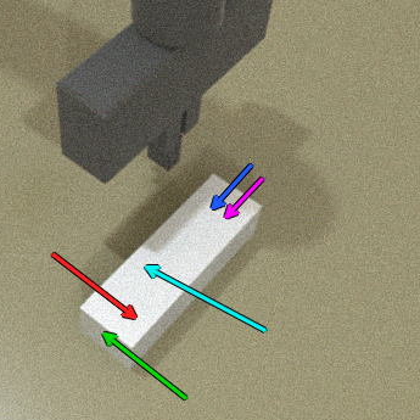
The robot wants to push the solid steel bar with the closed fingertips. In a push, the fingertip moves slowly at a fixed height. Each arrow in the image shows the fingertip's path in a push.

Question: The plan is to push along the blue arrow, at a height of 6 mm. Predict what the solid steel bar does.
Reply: It slides along with almost no turn.
